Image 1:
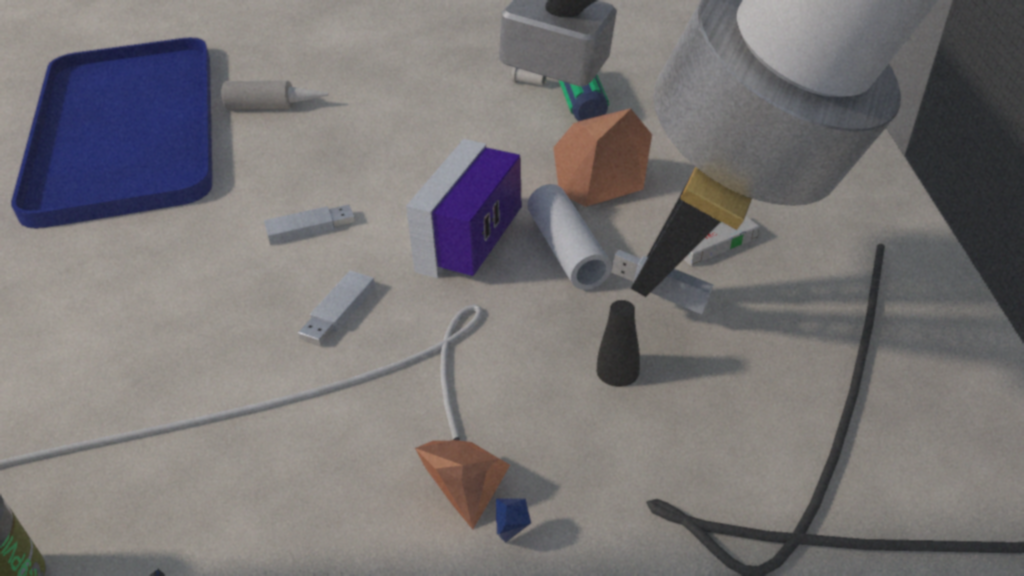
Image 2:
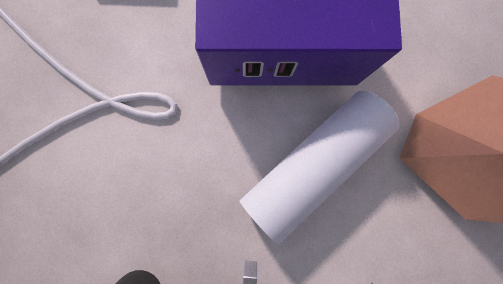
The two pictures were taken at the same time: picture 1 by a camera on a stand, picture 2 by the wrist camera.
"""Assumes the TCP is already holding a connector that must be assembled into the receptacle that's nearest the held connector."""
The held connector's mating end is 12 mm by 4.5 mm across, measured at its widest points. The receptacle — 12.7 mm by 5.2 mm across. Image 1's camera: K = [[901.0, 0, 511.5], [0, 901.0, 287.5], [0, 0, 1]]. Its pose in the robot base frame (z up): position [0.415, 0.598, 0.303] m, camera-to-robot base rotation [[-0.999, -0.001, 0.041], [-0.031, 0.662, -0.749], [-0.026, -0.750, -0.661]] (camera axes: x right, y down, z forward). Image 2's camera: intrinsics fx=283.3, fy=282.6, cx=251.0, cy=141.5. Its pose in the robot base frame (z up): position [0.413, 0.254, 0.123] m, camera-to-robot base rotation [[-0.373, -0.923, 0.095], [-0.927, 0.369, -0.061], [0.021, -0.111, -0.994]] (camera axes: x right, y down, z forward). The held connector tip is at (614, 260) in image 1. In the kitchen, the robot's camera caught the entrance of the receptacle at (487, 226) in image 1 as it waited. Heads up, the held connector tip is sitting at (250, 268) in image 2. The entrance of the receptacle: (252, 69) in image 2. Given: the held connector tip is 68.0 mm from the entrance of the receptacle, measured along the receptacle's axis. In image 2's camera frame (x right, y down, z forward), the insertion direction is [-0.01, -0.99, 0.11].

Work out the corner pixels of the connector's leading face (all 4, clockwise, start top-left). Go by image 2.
(244, 259), (257, 260), (257, 277), (242, 276)

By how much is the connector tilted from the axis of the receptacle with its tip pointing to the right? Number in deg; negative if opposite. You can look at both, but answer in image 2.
4.7

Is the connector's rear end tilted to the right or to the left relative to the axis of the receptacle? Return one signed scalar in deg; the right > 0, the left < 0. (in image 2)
-4.7

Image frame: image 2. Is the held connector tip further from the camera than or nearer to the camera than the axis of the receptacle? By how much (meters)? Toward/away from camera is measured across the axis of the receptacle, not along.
0.001 m further

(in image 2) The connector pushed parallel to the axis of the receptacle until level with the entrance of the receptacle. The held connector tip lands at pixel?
(248, 70)

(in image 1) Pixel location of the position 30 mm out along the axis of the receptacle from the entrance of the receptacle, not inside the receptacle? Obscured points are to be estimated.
(542, 240)

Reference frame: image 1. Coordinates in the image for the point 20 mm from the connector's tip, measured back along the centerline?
(653, 276)

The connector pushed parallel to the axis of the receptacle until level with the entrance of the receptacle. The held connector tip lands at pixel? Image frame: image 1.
(485, 229)

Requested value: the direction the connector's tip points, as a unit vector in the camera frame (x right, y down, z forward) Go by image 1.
[-0.88, -0.39, 0.28]

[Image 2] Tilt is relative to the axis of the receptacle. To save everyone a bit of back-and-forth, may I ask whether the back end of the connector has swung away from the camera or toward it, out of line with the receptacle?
Away

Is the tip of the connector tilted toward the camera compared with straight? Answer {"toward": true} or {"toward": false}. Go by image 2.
{"toward": true}

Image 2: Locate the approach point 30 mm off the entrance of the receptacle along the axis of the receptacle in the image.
(253, 153)
